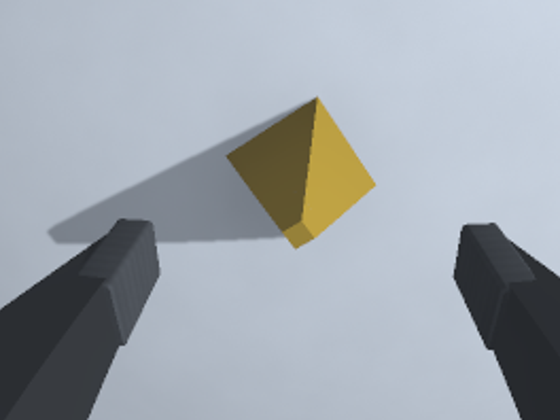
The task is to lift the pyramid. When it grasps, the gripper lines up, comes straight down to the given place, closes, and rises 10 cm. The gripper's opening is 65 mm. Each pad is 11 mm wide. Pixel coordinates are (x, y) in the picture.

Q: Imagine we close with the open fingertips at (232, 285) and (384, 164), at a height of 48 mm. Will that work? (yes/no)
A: yes
